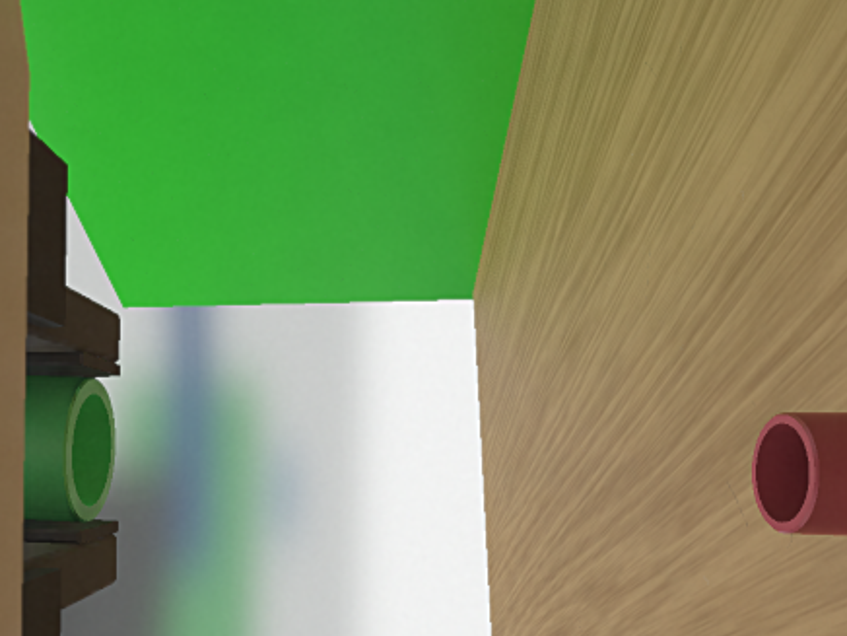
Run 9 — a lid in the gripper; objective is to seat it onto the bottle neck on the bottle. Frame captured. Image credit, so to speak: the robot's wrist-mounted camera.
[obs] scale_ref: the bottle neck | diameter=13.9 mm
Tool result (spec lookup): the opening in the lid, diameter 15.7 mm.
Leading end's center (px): [93, 450]
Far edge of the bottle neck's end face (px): [750, 471]
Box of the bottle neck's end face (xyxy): [750, 412, 816, 533]
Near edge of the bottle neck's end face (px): [816, 473]
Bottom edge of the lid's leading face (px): [89, 522]
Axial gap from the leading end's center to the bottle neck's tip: 85 mm
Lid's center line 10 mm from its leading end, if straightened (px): [26, 449]
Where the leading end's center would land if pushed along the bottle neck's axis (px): [766, 460]
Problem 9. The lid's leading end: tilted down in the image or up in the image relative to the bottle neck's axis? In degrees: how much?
Down, 2°
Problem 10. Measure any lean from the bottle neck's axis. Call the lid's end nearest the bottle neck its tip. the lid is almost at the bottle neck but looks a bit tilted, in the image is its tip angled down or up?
its tip is angled down.
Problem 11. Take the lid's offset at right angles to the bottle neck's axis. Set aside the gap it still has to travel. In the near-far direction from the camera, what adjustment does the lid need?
Move it nearer the camera.
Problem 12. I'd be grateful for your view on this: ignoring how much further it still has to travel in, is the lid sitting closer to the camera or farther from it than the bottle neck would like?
farther
